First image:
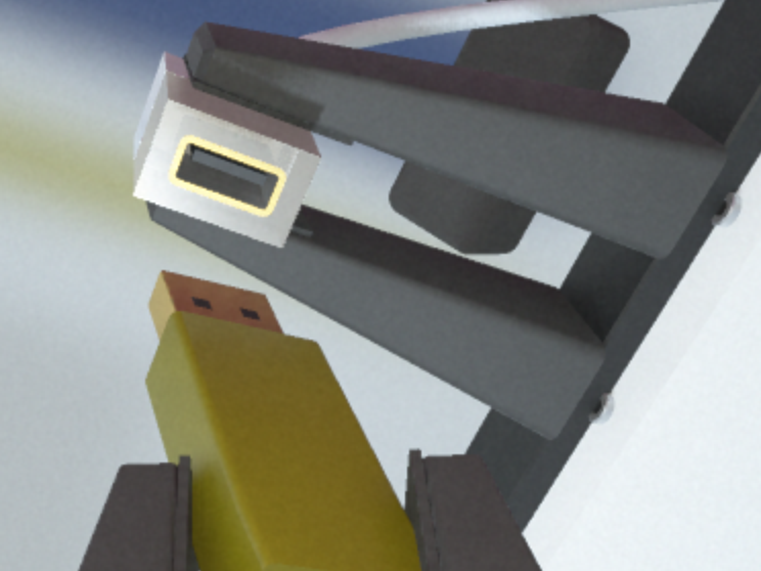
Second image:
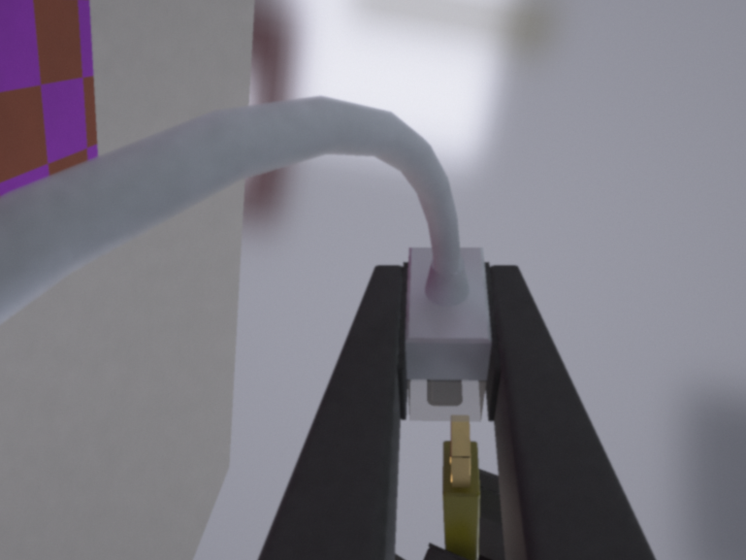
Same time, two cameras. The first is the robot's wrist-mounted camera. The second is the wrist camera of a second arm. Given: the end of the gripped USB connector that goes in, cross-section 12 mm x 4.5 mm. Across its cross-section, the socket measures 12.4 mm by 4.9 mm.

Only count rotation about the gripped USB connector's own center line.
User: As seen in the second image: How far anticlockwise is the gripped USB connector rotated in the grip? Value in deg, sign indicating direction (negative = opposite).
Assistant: 23
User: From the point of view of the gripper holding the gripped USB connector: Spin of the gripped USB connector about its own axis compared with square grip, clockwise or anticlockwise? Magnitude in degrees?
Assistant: Clockwise, 23°
